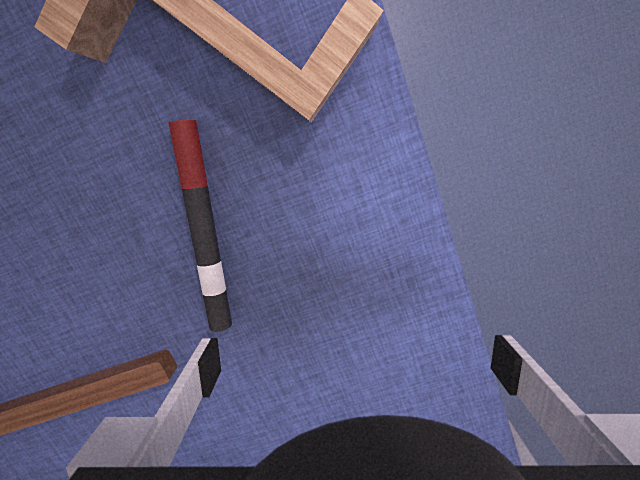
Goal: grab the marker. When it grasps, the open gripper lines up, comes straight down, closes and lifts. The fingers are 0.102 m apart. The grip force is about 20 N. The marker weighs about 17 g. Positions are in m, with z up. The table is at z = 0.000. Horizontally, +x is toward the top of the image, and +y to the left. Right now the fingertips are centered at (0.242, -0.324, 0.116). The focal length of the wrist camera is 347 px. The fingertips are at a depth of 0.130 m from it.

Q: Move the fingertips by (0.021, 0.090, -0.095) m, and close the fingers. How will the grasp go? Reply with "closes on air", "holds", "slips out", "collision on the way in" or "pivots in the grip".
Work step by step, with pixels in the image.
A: Open fingertips: (117, 232) and (279, 230)
Their height above the table: 0.021 m
Way in: clear.
Between the pads: nothing. They close 0.005 m short of it.
Answer: closes on air
